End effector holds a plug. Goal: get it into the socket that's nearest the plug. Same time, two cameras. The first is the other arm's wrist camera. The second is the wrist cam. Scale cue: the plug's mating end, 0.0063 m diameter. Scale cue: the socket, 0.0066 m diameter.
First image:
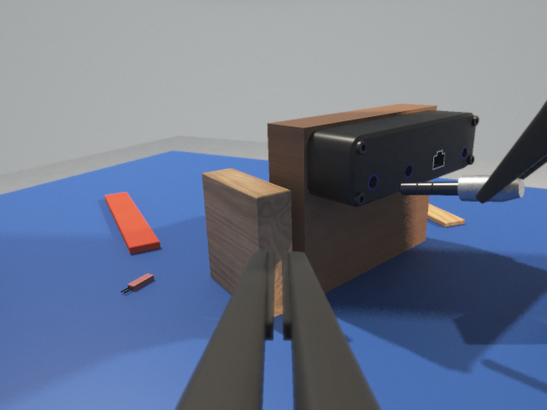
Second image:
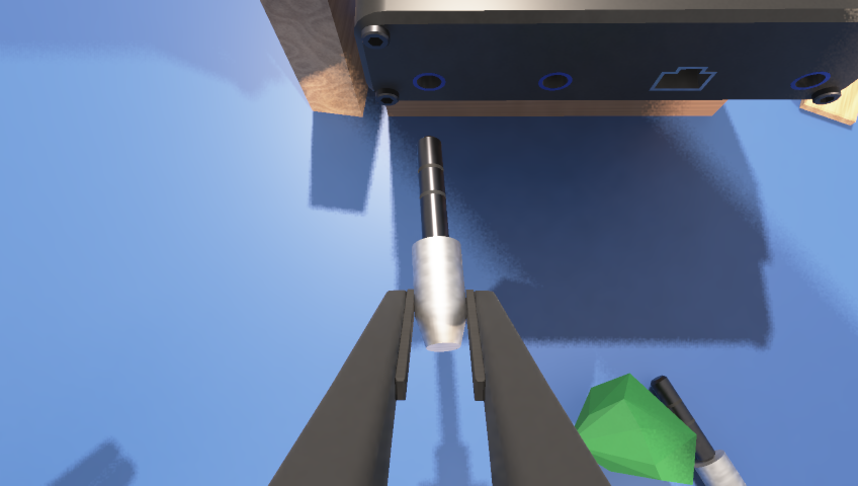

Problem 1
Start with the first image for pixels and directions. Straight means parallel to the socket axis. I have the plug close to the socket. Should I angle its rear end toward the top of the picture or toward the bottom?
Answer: Bottom
